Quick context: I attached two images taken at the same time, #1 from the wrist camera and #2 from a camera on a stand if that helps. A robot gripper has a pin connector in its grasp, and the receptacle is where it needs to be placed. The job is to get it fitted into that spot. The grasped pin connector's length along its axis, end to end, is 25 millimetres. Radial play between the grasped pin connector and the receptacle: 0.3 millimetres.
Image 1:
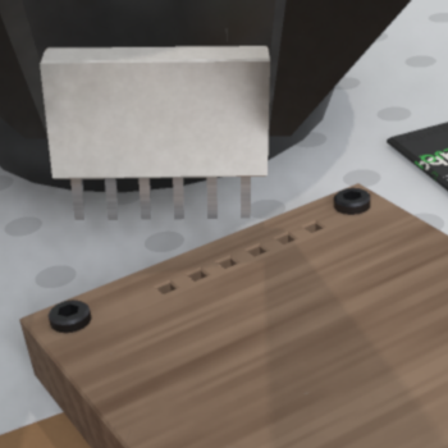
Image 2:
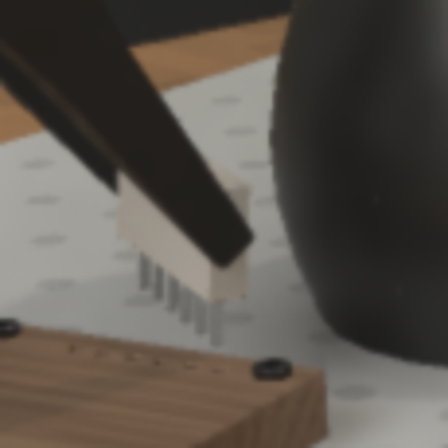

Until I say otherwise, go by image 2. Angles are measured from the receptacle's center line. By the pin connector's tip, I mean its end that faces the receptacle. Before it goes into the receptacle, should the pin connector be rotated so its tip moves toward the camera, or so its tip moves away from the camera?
It should be rotated so its tip moves toward the camera.
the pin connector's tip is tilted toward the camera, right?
no
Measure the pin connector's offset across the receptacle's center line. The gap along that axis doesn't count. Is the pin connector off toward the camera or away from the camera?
away from the camera
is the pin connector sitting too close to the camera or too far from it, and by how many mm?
too far from the camera, 15.3 mm
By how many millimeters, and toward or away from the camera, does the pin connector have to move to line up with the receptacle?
15.3 mm toward the camera.
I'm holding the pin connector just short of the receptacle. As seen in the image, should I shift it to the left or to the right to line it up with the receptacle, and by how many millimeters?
To the left, 5.2 mm
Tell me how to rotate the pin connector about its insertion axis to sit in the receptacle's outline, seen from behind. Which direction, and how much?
Counterclockwise, 30.3 degrees
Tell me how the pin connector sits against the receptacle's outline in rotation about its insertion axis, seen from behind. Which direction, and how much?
Clockwise, 30.3 degrees
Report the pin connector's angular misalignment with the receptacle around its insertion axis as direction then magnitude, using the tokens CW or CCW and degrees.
CW 30.3
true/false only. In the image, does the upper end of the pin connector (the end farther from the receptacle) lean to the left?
false
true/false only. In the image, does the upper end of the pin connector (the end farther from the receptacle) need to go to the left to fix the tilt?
true
